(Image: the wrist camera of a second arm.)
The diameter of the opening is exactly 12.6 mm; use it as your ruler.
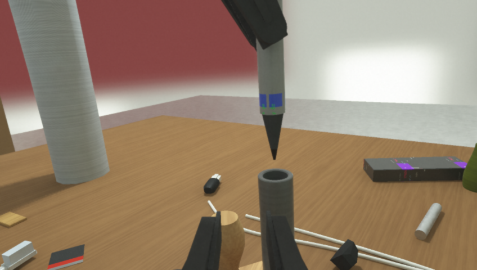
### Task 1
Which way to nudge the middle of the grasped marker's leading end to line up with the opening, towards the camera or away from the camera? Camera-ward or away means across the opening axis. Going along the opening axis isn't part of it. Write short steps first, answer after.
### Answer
Bottom at (274, 159), opening at (275, 174)
Gap along the axis ≈ 9.9 mm
Pushed straight in, it lands at (275, 179)
Its miss has a component of 4.3 px towards the camera
Scale that way ≈ 0.81 px/mm
Offset = 4.3 / 0.81 = 5.3 mm
=> away

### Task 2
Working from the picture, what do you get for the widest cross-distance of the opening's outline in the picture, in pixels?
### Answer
25 px

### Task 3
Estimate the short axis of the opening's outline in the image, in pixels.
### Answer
10 px

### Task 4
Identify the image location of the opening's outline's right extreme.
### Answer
(288, 174)

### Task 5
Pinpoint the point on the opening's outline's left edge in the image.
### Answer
(262, 174)

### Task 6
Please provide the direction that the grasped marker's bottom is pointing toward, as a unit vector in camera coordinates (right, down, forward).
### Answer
[0.07, 0.96, 0.26]

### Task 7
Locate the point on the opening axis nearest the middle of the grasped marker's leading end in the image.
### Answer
(274, 155)
